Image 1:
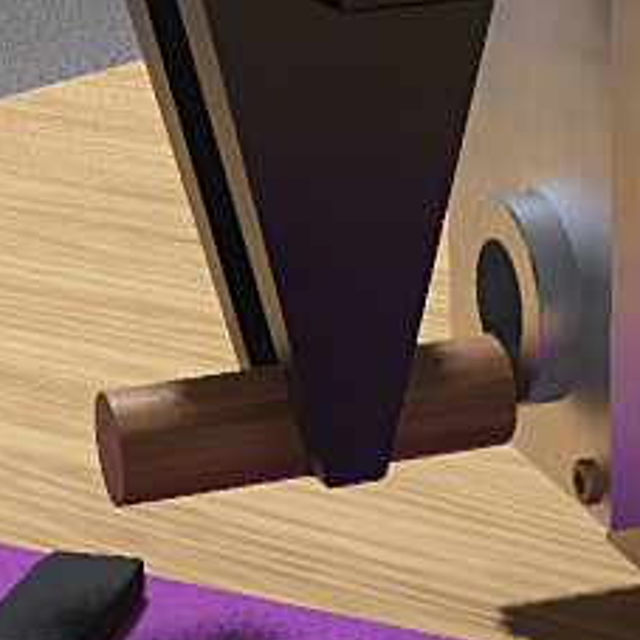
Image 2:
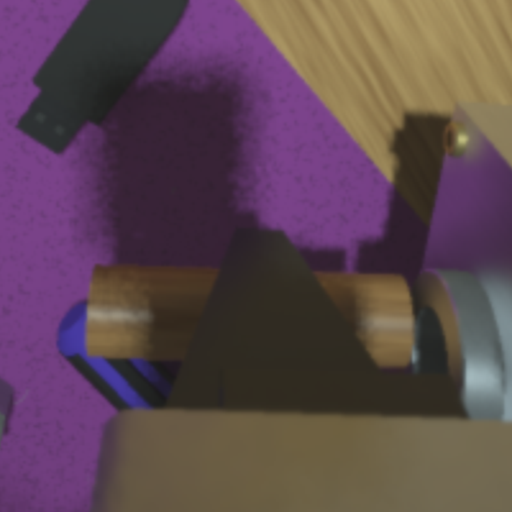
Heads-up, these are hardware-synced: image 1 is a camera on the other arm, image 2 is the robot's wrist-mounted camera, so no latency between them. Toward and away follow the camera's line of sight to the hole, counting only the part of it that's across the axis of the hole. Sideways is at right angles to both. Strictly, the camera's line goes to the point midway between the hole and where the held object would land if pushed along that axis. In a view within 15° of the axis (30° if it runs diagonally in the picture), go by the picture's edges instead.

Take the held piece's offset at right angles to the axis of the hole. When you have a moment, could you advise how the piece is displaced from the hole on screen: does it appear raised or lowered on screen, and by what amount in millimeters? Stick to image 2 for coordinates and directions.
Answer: Raised, 6.7 mm
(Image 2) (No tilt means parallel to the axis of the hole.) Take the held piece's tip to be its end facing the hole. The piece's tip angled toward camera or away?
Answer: toward
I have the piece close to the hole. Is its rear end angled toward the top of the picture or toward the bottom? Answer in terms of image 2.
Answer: Bottom
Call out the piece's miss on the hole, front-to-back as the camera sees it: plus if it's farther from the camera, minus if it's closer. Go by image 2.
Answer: +10.9 mm
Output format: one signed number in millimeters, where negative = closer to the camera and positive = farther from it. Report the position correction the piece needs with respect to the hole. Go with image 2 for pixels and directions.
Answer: -10.9
